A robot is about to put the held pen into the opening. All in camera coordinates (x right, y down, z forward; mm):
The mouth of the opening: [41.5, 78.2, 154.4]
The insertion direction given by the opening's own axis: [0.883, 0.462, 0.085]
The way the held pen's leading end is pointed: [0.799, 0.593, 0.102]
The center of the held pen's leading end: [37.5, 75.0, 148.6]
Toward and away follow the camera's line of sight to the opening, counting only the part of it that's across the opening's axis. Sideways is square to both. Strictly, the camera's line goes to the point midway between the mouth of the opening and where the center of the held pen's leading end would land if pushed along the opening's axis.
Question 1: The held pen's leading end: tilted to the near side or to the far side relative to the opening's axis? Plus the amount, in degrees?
Far side, 4 deg
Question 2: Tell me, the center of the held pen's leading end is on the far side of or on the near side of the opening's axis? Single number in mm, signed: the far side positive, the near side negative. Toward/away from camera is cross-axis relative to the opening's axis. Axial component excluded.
-5.4
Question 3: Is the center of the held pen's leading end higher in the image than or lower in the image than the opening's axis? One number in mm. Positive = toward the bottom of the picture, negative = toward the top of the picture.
+0.8
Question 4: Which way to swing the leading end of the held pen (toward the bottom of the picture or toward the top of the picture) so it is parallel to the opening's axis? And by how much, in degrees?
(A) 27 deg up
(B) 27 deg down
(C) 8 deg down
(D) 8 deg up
D
